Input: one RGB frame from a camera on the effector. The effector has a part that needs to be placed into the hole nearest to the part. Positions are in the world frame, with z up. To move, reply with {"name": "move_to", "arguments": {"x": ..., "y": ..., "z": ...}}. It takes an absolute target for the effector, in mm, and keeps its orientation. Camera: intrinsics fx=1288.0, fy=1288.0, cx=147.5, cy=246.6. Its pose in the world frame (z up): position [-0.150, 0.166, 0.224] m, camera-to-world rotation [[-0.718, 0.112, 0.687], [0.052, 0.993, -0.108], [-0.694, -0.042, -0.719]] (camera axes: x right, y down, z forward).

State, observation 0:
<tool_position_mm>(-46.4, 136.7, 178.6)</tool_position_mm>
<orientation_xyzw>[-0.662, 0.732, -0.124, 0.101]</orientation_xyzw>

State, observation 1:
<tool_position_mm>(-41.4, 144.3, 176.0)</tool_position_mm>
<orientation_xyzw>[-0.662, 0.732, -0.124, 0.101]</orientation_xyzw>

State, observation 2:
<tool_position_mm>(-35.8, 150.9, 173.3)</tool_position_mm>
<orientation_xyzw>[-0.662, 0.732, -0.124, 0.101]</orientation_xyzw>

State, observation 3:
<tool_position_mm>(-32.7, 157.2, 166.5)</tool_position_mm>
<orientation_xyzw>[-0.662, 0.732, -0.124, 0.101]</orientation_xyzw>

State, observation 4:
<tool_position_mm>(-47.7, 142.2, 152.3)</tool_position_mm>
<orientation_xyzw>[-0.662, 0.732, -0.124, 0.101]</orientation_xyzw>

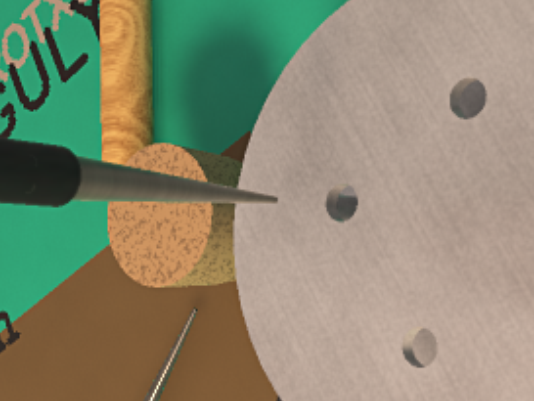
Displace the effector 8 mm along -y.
{"name": "move_to", "arguments": {"x": -47.7, "y": 134.2, "z": 152.3}}
